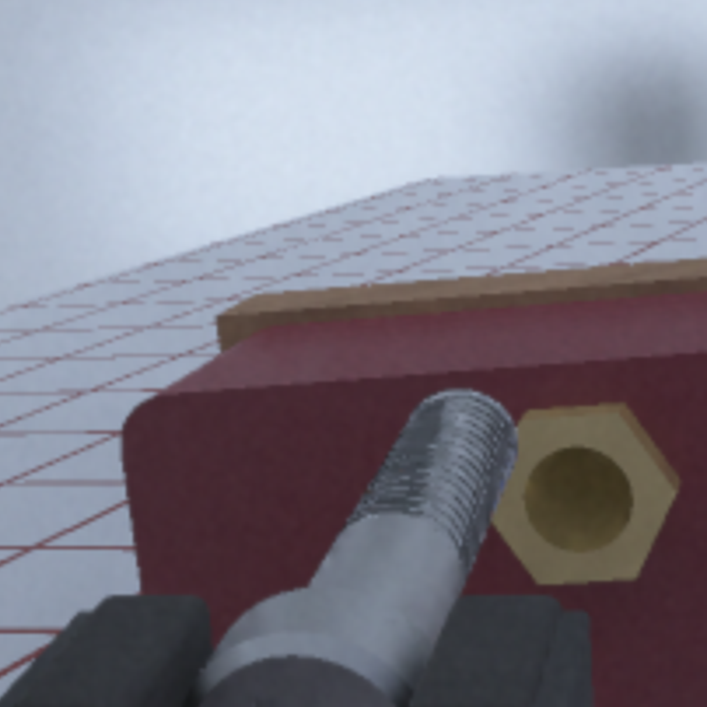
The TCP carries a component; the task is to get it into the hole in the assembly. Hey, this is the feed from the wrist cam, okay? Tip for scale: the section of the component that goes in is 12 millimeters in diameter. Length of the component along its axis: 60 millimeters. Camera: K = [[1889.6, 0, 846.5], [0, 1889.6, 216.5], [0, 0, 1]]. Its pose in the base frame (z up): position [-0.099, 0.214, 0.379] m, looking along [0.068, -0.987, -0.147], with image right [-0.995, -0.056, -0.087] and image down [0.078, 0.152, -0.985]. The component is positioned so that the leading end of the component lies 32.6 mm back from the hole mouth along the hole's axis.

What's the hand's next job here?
Swing the component's rear end 2° left and 7° up in the image, pivoting on its tip. Shift the component 5.7 mm right and 16.2 mm down in the image. Then slide it straight in.

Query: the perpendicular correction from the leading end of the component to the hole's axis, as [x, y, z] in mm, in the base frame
[-4.3, -0.1, -16.6]

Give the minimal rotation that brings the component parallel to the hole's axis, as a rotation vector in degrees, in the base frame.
[7, 0, -2]

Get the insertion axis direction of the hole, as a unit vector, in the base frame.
[0.02, -1.00, 0.00]

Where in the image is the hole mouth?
(578, 499)

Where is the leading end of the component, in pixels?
(462, 441)

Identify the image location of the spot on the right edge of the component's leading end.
(519, 440)

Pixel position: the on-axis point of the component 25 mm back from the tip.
(408, 547)

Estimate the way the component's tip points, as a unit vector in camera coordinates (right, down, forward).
[0.00, -0.27, 0.96]

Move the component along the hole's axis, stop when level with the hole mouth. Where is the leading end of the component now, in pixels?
(527, 368)

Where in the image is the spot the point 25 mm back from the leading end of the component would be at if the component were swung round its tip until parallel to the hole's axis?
(396, 515)
